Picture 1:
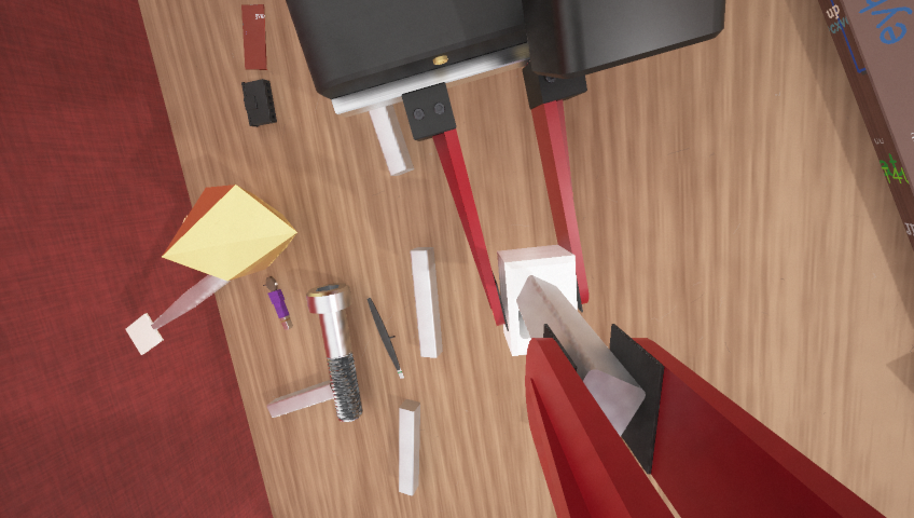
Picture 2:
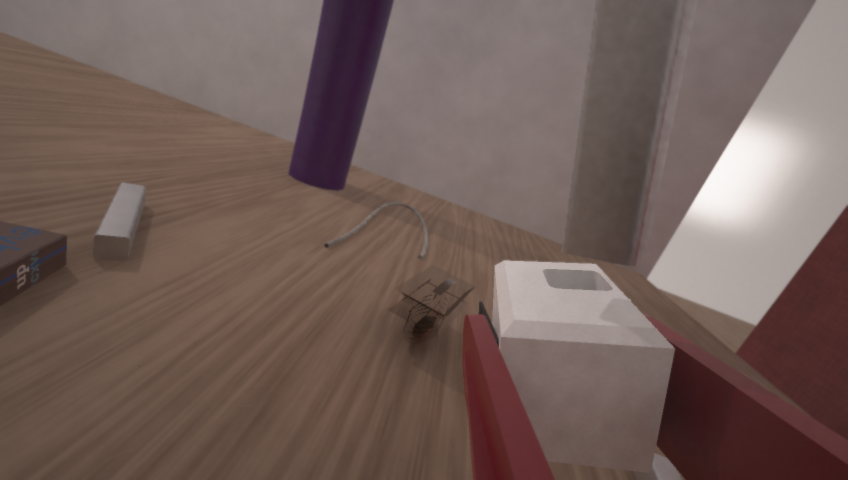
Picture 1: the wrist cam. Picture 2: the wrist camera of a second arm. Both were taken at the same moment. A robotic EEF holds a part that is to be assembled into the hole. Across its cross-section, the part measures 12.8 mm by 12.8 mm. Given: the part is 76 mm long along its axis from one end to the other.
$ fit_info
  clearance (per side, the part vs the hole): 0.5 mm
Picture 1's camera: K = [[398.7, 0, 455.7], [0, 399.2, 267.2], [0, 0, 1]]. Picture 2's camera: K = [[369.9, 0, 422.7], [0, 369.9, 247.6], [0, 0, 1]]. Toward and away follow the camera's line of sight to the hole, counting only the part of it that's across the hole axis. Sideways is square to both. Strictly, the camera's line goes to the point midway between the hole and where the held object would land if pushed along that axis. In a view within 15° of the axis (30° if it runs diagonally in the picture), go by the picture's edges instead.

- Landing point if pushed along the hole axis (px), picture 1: (531, 287)
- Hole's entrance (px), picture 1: (535, 322)
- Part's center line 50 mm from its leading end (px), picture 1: (570, 350)

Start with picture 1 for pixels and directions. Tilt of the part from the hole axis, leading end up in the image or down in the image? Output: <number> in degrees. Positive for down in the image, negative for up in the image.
0
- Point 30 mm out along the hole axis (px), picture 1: (553, 352)
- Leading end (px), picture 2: (604, 252)

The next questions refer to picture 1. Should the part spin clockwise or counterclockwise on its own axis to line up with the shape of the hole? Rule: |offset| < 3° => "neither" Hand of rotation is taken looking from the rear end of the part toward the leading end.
Counterclockwise

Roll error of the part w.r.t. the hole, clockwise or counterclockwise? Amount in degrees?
Clockwise, 31°
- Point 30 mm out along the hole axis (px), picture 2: (588, 150)
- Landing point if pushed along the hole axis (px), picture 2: (597, 305)
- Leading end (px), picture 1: (536, 295)

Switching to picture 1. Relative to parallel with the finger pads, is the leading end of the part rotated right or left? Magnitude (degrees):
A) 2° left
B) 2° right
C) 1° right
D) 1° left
B

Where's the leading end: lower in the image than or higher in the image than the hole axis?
Higher

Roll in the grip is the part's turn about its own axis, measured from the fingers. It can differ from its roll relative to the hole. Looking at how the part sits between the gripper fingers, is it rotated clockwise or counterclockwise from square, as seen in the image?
Clockwise

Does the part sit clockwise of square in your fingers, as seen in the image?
Yes
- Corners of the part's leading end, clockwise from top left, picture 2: (559, 252), (580, 240), (647, 252), (634, 267)
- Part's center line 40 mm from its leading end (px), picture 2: (643, 18)
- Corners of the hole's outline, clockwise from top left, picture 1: (517, 308), (550, 304), (552, 335), (520, 339)
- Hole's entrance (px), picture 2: (575, 278)

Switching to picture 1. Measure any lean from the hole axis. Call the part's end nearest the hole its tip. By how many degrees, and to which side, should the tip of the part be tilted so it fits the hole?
2° to the left

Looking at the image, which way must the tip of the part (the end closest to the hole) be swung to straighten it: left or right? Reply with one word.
left
